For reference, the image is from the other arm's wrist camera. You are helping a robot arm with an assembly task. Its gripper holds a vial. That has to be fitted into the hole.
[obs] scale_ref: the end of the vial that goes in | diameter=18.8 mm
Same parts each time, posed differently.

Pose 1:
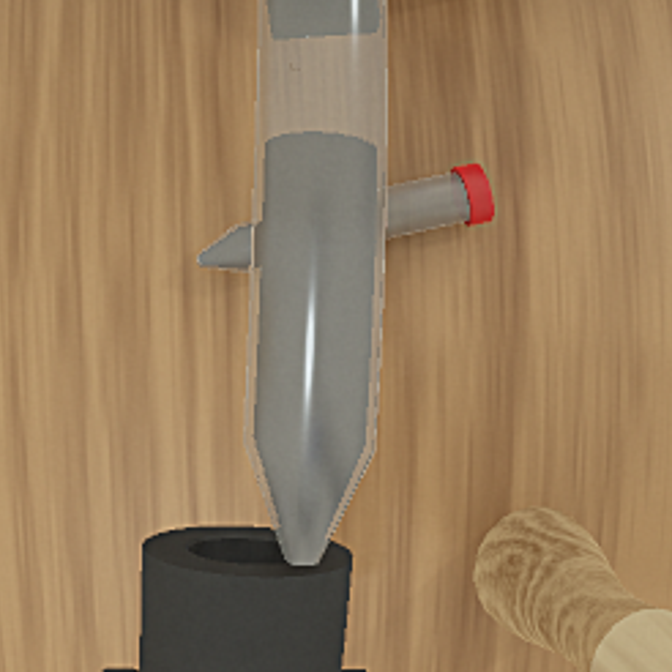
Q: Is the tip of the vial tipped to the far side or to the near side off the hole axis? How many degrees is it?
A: Near side, 1.0 degrees

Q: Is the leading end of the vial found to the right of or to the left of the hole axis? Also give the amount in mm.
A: Right, 8 mm

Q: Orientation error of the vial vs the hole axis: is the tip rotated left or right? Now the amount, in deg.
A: Right, 0.1 degrees

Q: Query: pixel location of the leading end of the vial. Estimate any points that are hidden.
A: [301, 561]

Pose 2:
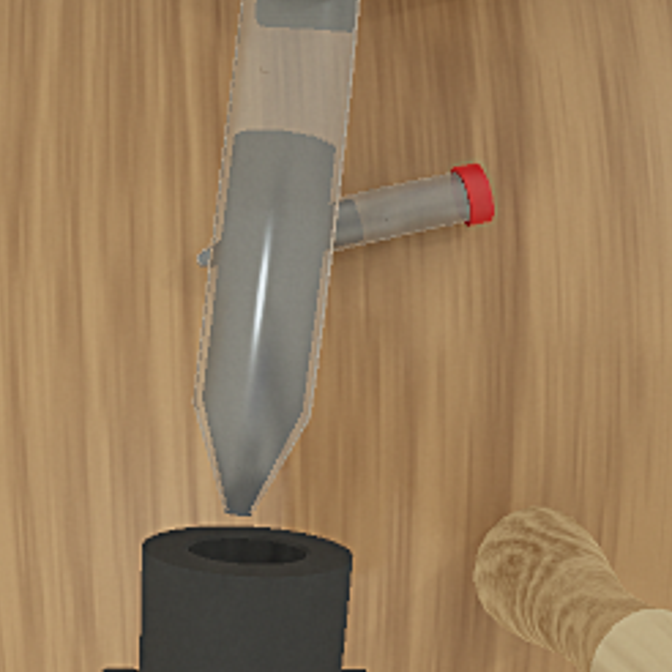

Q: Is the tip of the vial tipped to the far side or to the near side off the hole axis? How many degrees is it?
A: Far side, 2.3 degrees

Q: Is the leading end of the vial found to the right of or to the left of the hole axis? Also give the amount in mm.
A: Left, 2 mm

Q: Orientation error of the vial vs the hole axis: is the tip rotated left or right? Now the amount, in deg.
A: Left, 4.7 degrees

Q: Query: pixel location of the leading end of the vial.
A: [237, 512]

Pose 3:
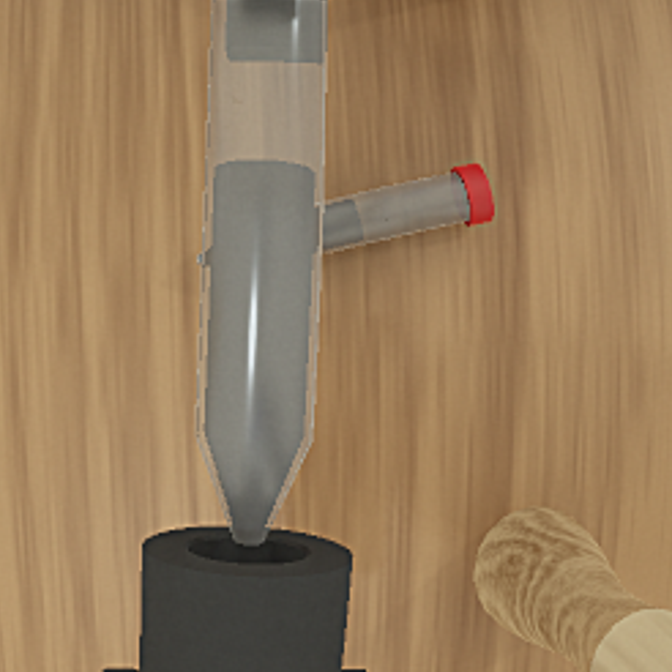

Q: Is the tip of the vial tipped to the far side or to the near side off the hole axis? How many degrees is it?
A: 0.0 degrees

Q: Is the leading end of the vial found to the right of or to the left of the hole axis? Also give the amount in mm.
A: 0 mm

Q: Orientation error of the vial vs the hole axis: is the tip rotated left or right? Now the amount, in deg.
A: 0.0 degrees

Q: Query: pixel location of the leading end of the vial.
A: [248, 541]

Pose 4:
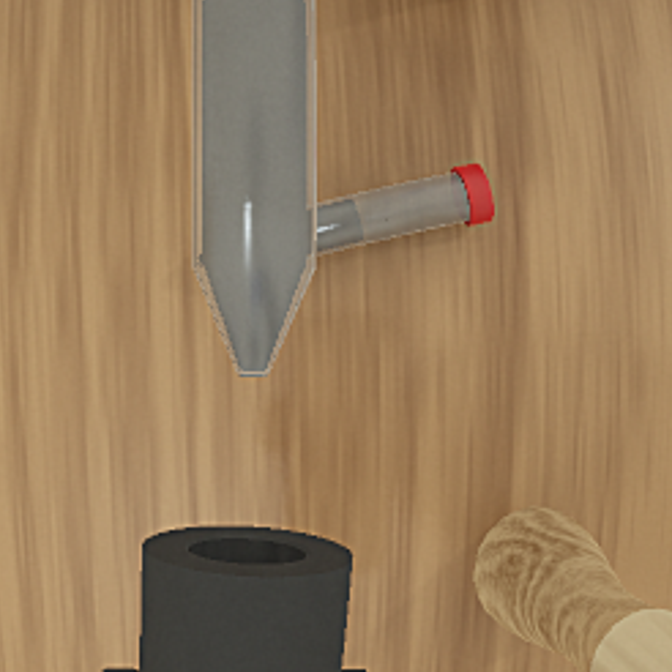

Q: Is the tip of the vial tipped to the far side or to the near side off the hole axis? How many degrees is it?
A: Far side, 4.5 degrees

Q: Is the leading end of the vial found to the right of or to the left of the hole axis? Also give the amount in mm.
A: Left, 1 mm

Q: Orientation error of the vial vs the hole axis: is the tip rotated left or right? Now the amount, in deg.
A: Right, 1.6 degrees

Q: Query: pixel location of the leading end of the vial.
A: [252, 375]

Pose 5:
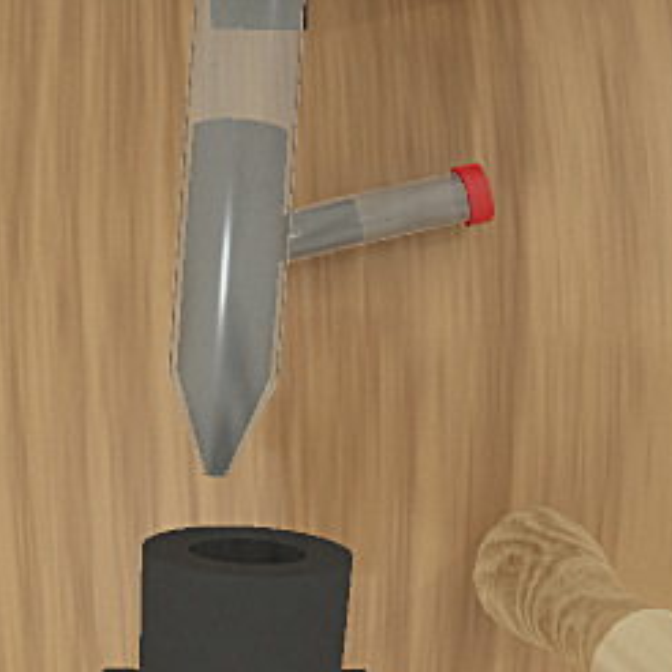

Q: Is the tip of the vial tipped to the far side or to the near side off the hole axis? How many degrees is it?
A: Far side, 2.8 degrees

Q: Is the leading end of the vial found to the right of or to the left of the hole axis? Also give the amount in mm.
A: Left, 6 mm

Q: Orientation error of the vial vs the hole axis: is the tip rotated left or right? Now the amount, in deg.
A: Left, 1.9 degrees

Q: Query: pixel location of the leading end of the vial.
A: [215, 474]

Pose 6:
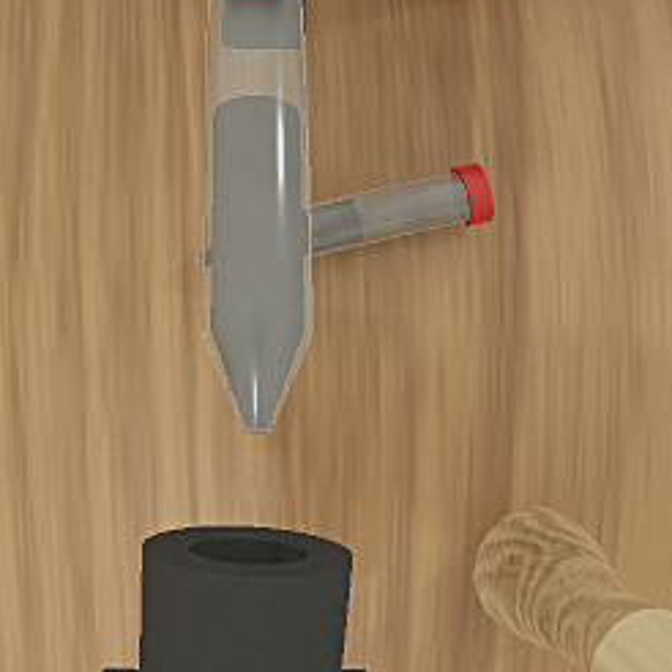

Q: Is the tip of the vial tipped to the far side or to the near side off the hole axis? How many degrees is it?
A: Near side, 13.0 degrees

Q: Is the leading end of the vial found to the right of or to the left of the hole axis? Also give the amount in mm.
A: 0 mm

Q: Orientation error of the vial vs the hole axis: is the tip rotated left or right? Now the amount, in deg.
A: Right, 2.1 degrees

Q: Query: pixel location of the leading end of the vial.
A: [256, 432]

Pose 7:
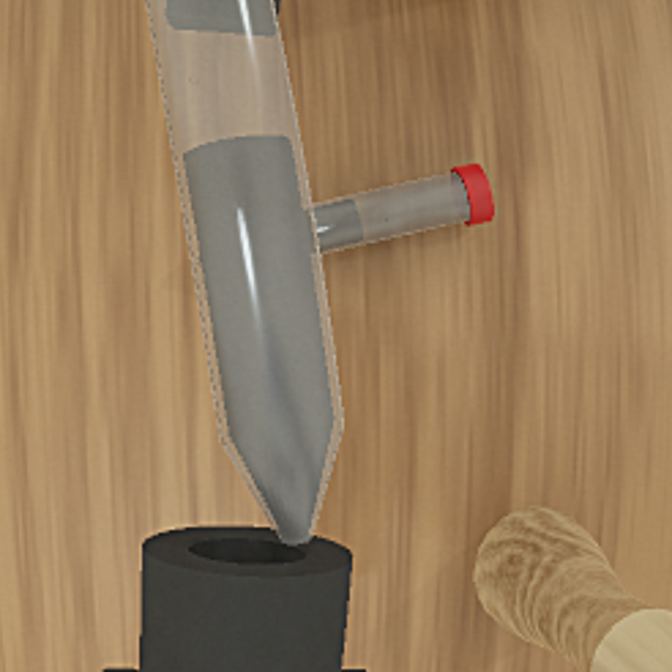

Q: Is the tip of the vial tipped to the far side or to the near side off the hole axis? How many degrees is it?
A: Far side, 4.1 degrees

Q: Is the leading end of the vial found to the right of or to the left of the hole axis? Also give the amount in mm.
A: Right, 8 mm

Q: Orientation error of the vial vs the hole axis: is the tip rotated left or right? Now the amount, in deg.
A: Right, 11.1 degrees

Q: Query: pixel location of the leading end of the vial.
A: [296, 539]

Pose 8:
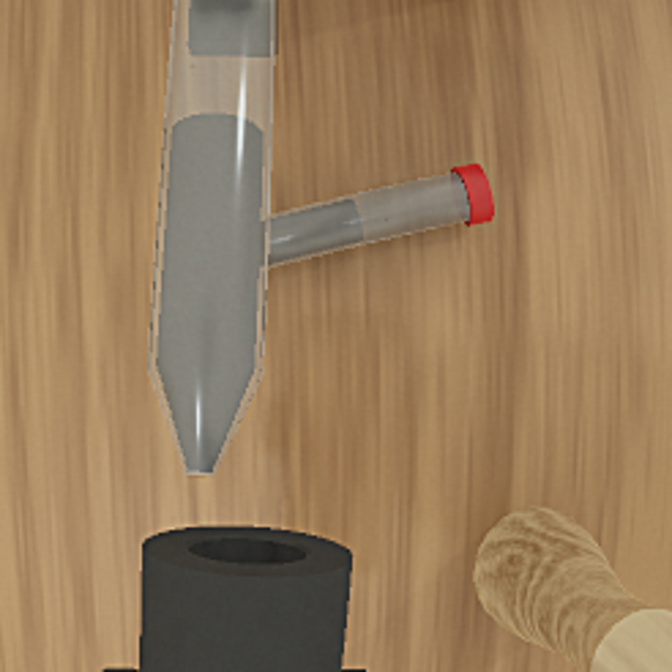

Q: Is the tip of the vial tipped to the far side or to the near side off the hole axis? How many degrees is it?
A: Near side, 11.3 degrees

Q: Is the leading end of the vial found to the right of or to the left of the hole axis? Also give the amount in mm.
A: Left, 8 mm

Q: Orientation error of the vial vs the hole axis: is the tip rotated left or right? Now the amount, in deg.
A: Left, 0.4 degrees

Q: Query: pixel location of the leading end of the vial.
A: [199, 476]
